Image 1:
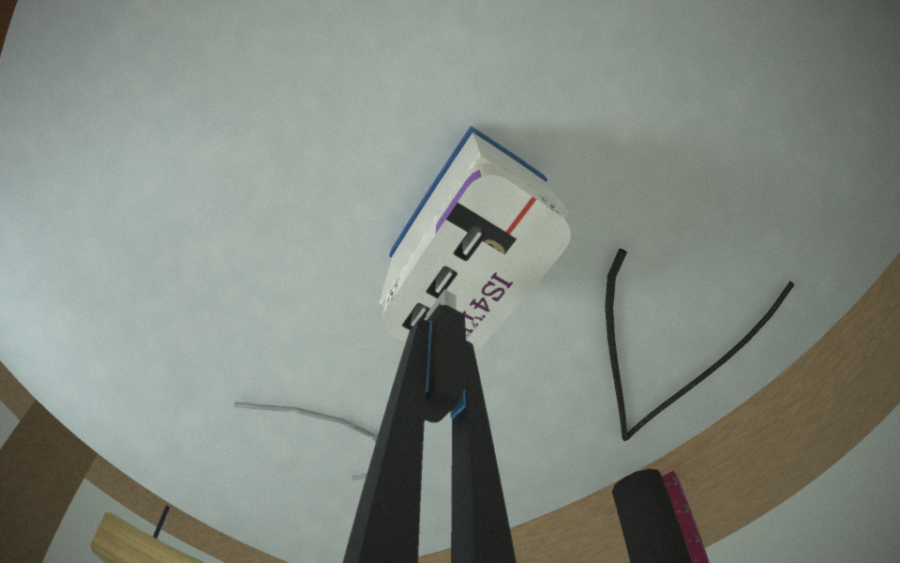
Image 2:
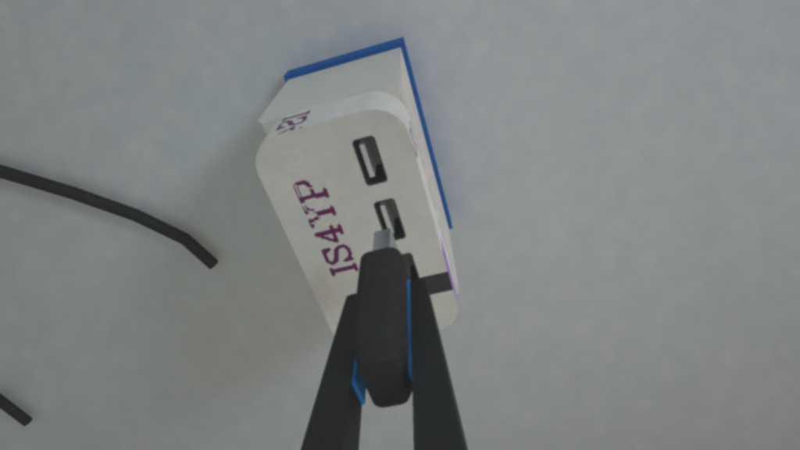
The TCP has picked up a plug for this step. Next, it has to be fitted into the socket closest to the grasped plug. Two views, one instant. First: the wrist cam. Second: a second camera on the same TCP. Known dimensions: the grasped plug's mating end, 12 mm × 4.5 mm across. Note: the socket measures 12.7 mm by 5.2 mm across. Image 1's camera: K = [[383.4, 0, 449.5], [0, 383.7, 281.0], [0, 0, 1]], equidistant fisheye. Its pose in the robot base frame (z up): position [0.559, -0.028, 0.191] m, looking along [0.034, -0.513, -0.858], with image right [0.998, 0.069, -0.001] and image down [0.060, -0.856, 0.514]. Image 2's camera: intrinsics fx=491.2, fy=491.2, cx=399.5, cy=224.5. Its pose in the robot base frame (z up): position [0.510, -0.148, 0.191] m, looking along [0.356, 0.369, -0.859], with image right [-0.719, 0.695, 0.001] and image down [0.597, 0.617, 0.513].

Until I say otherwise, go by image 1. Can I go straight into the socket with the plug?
Yes. It's lined up and straight, so push it straight in.
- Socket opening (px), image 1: [441, 282]
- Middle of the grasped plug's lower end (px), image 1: [440, 304]
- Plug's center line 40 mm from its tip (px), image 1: [437, 394]
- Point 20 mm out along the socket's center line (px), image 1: [440, 314]
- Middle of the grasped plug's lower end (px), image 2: [388, 248]
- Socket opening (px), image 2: [390, 220]
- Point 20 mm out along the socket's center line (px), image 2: [388, 261]
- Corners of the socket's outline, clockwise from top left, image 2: [374, 203], [392, 199], [404, 236], [387, 240]
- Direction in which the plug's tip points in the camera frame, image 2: [0.00, -0.51, 0.86]
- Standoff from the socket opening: 14 mm
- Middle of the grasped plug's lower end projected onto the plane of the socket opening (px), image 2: [389, 220]
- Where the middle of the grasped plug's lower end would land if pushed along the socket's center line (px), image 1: [441, 282]
